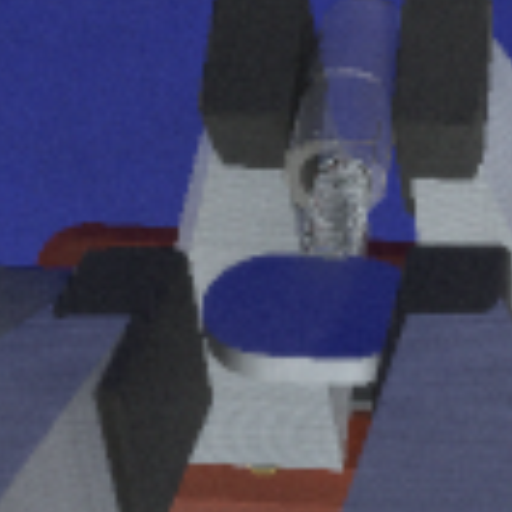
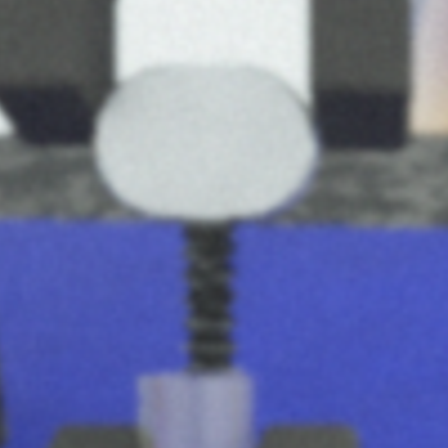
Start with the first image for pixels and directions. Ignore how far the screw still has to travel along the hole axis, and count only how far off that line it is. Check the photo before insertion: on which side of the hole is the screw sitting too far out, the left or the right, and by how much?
The right, 0.9 mm

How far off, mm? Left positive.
-0.9 mm
